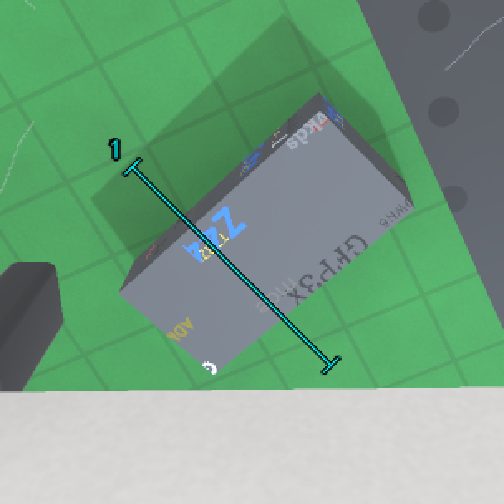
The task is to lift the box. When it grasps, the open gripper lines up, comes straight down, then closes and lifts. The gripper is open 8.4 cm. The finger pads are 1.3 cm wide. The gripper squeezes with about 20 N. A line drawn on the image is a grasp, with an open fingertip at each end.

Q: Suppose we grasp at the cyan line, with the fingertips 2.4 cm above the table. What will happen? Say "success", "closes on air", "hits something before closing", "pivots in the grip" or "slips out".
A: closes on air
